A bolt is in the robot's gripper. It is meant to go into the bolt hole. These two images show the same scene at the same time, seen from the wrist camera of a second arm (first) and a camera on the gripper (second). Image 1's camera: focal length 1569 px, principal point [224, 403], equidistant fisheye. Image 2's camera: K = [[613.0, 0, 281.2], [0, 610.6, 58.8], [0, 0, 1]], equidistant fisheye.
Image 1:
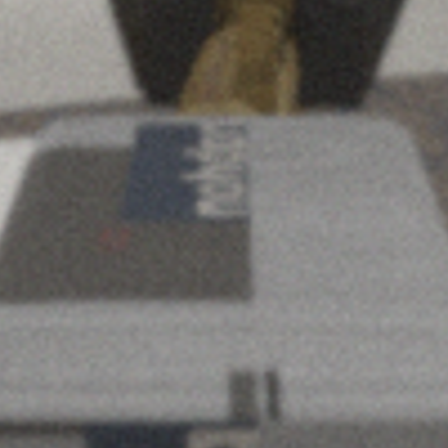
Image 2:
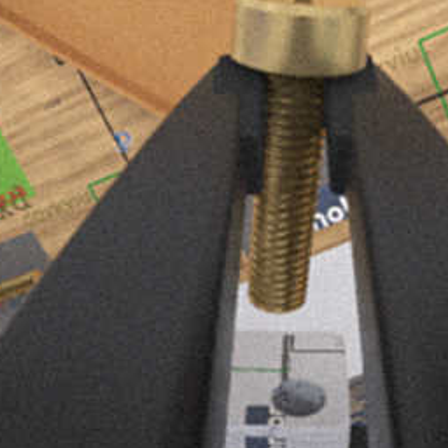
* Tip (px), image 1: [222, 158]
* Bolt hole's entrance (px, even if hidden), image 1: [278, 227]
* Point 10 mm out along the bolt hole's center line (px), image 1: [275, 188]
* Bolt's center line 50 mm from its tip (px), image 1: [256, 41]
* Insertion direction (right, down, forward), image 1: [0.00, 0.45, -0.89]
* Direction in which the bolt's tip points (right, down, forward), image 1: [-0.09, 0.45, -0.89]
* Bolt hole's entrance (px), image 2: [299, 397]
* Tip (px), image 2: [276, 297]
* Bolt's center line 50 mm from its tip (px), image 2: [298, 54]
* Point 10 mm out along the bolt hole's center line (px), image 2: [299, 365]
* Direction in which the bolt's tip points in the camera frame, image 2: [-0.08, 0.96, 0.25]
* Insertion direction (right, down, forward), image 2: [0.01, 0.97, 0.25]
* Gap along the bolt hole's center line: 26.6 mm
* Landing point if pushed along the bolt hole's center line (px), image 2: [278, 389]
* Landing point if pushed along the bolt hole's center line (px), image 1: [221, 256]
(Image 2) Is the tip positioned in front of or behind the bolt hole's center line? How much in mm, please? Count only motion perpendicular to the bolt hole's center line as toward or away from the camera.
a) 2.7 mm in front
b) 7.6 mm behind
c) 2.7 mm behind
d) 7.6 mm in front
c
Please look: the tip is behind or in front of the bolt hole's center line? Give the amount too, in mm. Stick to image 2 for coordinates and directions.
Behind, 2.7 mm
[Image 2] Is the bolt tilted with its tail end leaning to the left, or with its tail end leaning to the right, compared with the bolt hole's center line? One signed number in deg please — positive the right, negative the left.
5
